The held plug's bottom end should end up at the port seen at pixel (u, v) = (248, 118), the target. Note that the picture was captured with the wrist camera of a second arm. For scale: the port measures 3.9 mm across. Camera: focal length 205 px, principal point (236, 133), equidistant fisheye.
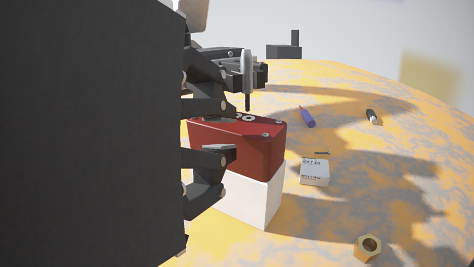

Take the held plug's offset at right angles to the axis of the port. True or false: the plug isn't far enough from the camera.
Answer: False
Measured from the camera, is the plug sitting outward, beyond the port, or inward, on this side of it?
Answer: Outward
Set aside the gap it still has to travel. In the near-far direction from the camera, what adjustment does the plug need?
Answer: Move it nearer the camera.
